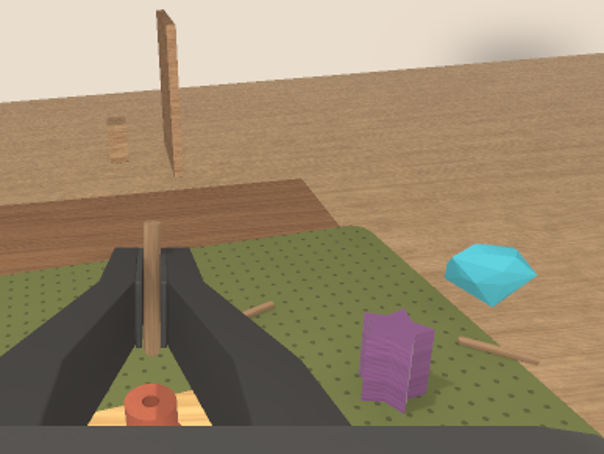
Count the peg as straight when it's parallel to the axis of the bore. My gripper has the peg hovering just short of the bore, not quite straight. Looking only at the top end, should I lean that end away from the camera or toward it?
Toward the camera.

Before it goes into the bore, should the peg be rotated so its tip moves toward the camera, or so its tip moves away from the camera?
It should be rotated so its tip moves away from the camera.

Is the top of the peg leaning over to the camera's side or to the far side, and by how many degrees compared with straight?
To the far side, 11 degrees.

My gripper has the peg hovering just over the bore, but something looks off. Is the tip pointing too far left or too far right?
Too far left.

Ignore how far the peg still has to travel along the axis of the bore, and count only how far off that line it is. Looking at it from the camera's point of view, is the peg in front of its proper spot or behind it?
front

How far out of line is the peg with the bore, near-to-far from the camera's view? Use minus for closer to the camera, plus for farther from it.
-1.1 mm

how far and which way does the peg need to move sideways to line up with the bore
1.6 mm left
